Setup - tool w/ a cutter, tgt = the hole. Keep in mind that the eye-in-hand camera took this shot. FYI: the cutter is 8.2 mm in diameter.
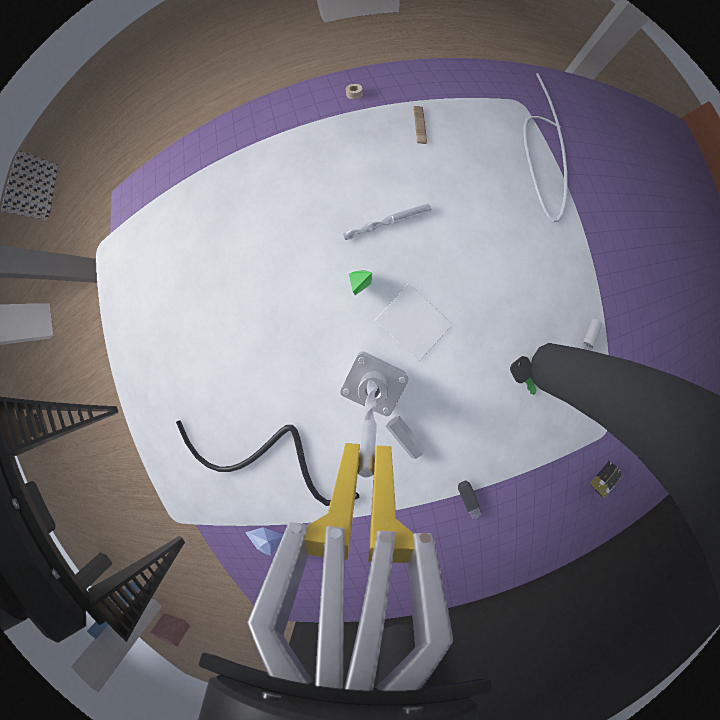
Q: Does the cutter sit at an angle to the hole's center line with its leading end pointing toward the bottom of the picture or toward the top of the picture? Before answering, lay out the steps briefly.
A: Leading end at (372, 383)
50 mm back along its center line: (369, 427)
If it were straight, that would be at (370, 402)
The difference has a component of 26.6 px toward the bottom of the picture
At about 1.63 px/mm, that's 26.6 / 1.63 = 16.3 mm
Its rear end leans asin(16.3 / 50) = 19° that way, so its leading end points toward the top of the picture
=> up
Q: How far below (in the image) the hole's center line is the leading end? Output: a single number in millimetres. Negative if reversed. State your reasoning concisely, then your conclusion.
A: Leading end at (372, 383), hole at (373, 391)
Gap along the axis ≈ 3.0 mm
Pushed straight in, it lands at (372, 382)
Its miss has a component of 9.2 px toward the top of the picture
Scale that way ≈ 1.29 px/mm
Offset = 9.2 / 1.29 = 7.1 mm
=> -7.1
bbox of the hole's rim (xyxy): [366, 385, 379, 398]
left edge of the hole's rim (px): (366, 391)
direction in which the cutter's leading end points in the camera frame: [0.08, -0.45, 0.89]
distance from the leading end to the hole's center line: 7.1 mm
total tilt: 19°
